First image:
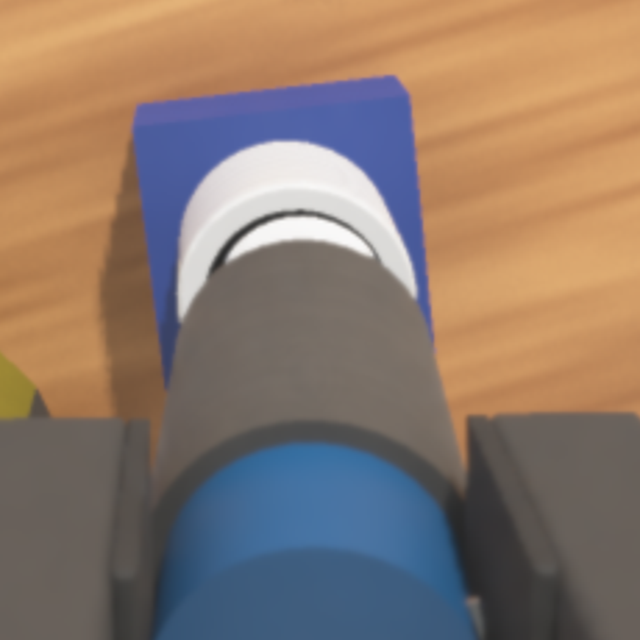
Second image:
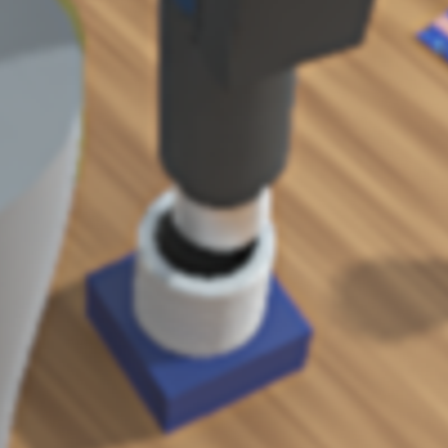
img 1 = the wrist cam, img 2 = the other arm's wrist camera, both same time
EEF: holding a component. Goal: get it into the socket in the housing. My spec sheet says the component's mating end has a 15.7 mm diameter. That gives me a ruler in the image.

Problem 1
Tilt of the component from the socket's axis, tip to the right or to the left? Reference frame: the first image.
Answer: Right

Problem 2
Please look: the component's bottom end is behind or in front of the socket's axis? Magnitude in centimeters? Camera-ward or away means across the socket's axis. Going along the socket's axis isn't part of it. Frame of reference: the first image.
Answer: In front, 0.2 cm

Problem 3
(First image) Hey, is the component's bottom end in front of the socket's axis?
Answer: Yes
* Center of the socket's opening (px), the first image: [296, 300]
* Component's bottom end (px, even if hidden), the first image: [301, 298]
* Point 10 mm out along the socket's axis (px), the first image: [303, 333]
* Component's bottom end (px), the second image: [219, 213]
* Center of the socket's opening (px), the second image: [206, 237]
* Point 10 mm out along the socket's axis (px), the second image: [210, 201]
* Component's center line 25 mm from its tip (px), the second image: [225, 112]
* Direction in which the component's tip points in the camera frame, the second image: [0.05, 0.60, 0.80]
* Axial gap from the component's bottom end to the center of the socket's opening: 0.6 cm
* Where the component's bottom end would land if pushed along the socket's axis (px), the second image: [217, 233]
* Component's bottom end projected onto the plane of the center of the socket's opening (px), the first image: [297, 279]

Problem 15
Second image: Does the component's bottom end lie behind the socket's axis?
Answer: Yes

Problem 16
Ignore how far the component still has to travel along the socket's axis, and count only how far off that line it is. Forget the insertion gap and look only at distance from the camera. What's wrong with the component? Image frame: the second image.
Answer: Too far from the camera.
